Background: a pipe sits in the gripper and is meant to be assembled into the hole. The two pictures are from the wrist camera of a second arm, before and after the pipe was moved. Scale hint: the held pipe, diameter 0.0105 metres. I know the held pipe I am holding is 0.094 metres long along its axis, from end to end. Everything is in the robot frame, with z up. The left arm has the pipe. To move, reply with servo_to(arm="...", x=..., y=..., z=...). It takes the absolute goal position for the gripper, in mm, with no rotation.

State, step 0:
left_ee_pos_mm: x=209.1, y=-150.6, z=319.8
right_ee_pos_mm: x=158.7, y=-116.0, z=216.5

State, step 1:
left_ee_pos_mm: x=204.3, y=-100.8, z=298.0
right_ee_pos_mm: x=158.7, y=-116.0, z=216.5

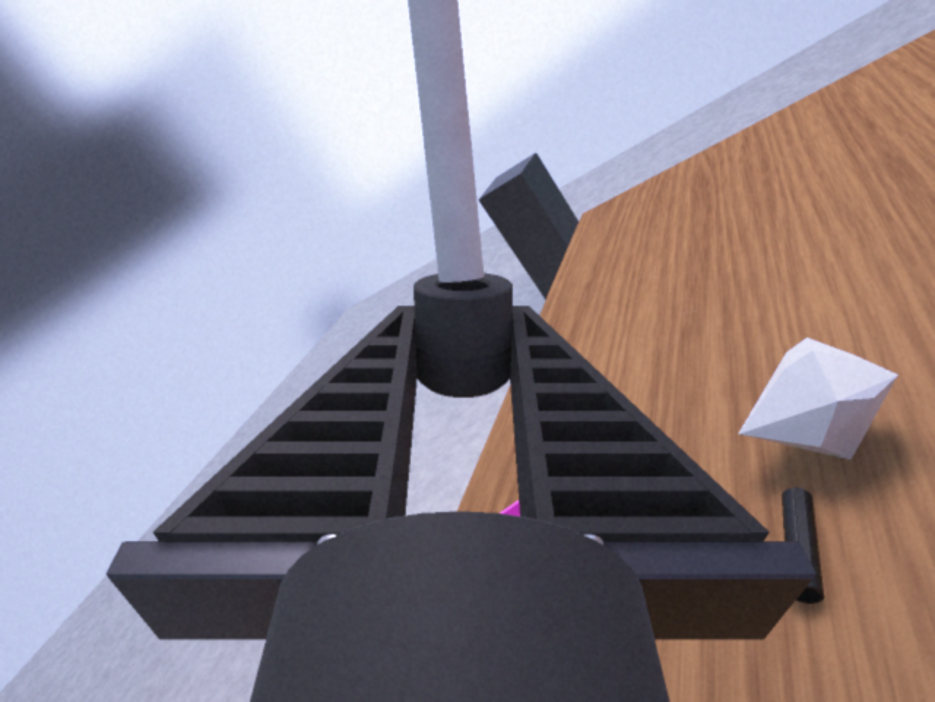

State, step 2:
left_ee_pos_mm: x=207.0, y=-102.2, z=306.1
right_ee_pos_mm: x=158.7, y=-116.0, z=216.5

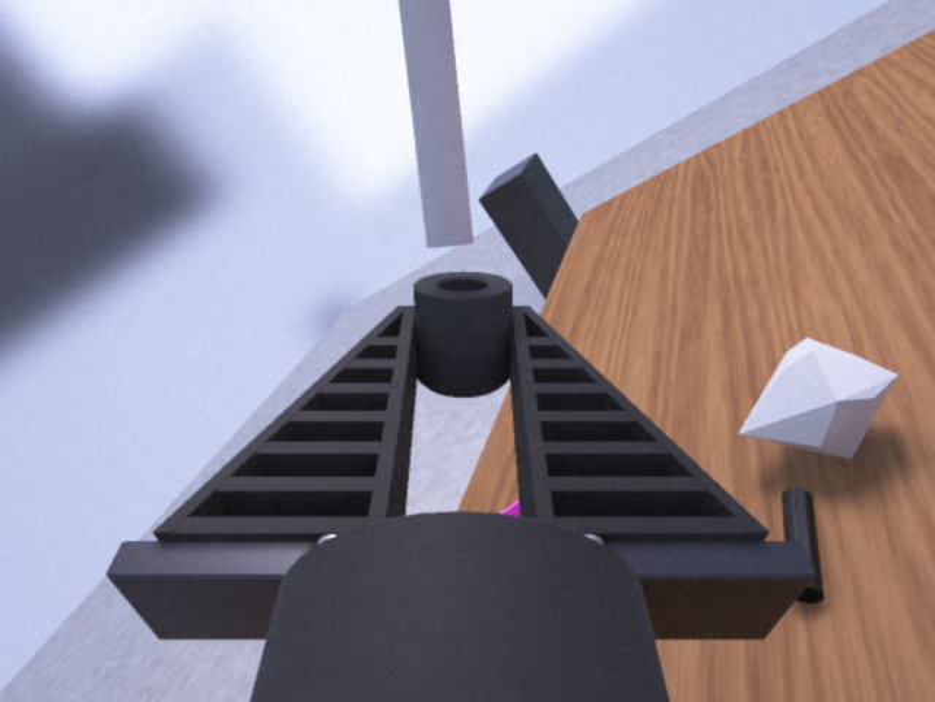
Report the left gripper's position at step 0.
x=209.1, y=-150.6, z=319.8

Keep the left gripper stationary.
servo_to(arm="left", x=207.0, y=-102.2, z=306.1)
